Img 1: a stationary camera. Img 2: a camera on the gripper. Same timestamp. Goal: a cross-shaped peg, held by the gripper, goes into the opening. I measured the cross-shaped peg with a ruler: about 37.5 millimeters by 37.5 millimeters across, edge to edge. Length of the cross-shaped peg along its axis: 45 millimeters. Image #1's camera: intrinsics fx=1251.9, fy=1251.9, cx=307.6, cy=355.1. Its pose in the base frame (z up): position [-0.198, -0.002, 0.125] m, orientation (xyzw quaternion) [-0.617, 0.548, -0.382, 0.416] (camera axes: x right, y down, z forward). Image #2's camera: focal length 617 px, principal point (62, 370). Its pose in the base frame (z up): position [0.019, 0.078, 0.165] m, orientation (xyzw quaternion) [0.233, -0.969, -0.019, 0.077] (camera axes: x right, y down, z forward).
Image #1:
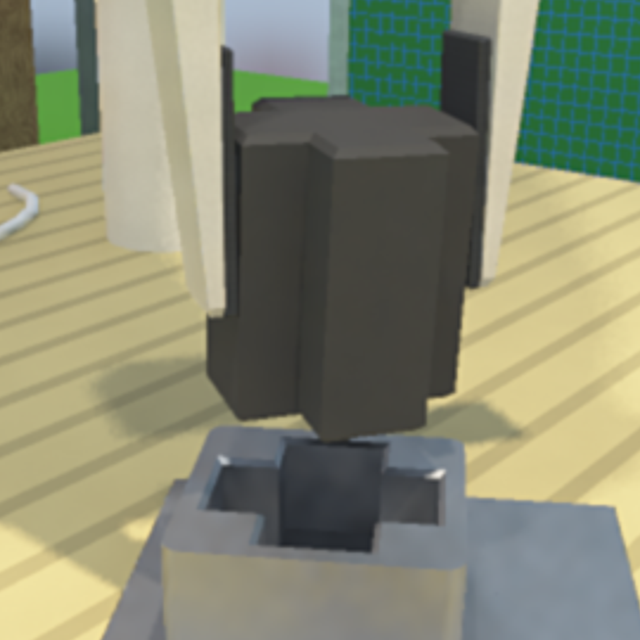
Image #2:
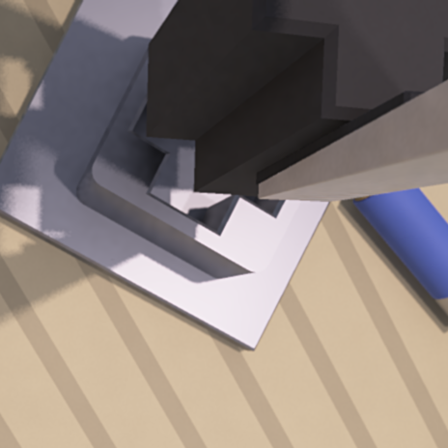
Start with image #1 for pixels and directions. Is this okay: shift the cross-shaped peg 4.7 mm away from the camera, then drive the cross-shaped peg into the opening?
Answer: Not yet. That move goes the wrong way. Roll the cross-shaped peg 26° clockwise, as seen from its tail end. Move the cross-shaped peg 4.7 mm toward the camera. Then push it straight in.
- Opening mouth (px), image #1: (325, 489)
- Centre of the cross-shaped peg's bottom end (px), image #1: (329, 390)
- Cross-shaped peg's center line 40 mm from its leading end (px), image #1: (341, 153)
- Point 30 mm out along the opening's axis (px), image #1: (329, 319)
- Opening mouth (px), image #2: (223, 136)
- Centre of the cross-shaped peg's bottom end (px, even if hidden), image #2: (235, 101)
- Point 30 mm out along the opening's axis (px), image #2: (290, 86)
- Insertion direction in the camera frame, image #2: [-0.14, -0.07, 0.99]
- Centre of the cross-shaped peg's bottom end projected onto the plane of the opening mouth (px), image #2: (206, 126)
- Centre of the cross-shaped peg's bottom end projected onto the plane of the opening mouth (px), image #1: (327, 477)

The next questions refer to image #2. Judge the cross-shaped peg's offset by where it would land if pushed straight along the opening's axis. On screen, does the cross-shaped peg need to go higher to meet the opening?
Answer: No
